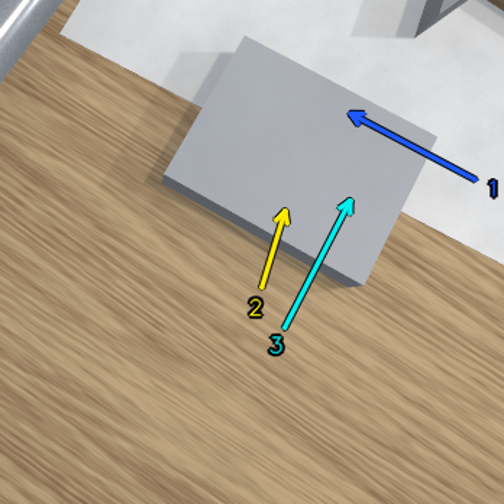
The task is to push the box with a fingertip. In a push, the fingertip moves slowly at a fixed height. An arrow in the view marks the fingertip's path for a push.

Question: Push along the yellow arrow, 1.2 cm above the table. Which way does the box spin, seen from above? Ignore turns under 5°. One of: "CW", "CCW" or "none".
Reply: none
